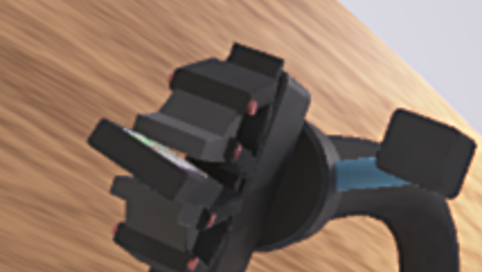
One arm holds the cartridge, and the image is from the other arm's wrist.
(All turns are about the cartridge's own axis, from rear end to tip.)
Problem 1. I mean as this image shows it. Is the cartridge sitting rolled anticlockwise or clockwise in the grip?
Clockwise

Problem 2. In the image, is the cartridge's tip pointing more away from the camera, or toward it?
Toward

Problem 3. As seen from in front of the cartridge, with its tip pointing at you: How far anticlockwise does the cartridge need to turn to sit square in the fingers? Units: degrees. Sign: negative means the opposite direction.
+12
